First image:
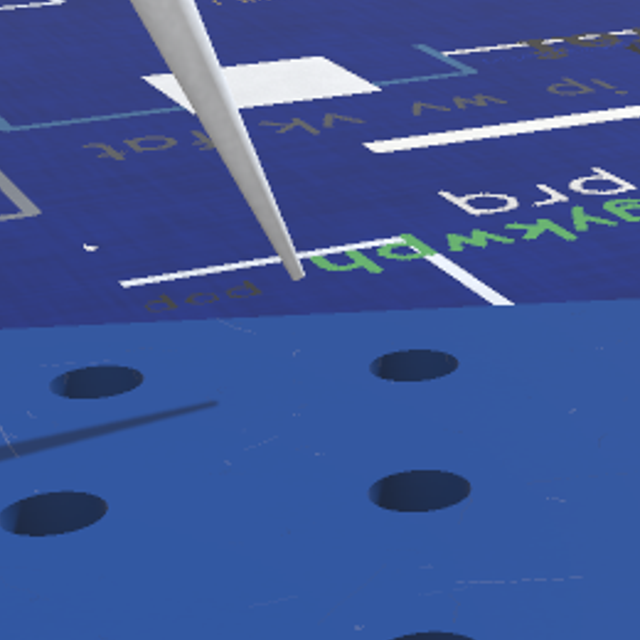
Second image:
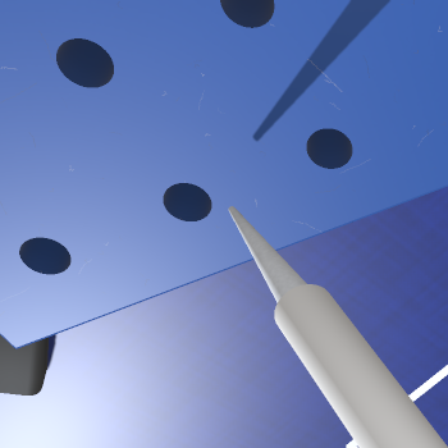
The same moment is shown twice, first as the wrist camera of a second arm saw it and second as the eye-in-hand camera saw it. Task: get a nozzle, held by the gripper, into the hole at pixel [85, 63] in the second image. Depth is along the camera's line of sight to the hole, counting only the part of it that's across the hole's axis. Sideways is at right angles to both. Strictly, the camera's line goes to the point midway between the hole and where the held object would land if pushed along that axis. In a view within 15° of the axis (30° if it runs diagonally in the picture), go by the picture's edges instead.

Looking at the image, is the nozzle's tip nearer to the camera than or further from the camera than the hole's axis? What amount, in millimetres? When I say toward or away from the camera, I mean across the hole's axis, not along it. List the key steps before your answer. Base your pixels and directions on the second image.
The second image: tip at (231,209), hole at (85,63)
The first image: tip at (299,278), hole at (419,490)
Let g be the gap along the axis, d the offset away from the second image's camera, and s the offset to the right in the second image
s ≈ 28.2 mm
In the second image it looks 11.3 mm out along the axis: 0.44 g + 0.88 d - 0.16 s = 11.3
In the first image it looks 20.6 mm out along the axis: 0.91 g + 0.28 d + 0.3 s = 20.6
Solving: g = 9.2 mm, d = 13.4 mm
Final answer: 13.4 mm further
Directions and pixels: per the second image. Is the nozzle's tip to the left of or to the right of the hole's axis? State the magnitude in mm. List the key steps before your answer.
Tip at (231,209), hole at (85,63)
Gap along the axis ≈ 9.3 mm
Pushed straight in, it lands at (235,184)
Its miss has a component of 177.5 px to the right
Scale that way ≈ 6.29 px/mm
Offset = 177.5 / 6.29 = 28.2 mm
Final answer: 28.2 mm right
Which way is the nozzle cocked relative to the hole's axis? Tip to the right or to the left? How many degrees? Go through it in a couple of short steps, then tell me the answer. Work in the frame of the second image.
Tip at (231,209)
50 mm back along its center line: (337,355)
If it were straight, that would be at (205,389)
The difference has a component of 114.1 px to the right
At about 7.14 px/mm, that's 114.1 / 7.14 = 16.0 mm
Its tail end leans asin(16.0 / 50) = 19° that way, so its tip points to the left
Final answer: 19° left
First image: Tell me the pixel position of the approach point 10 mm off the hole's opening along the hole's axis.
(410,379)
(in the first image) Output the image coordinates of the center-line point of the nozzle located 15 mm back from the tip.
(225,127)
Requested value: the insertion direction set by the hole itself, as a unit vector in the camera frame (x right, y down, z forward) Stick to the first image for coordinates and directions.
[-0.01, 0.89, 0.46]
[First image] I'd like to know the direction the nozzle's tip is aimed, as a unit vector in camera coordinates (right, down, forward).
[0.35, 0.85, 0.39]
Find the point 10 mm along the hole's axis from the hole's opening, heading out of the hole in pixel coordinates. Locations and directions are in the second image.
(73,87)
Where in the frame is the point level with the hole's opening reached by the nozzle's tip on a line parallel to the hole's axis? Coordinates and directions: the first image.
(308,370)
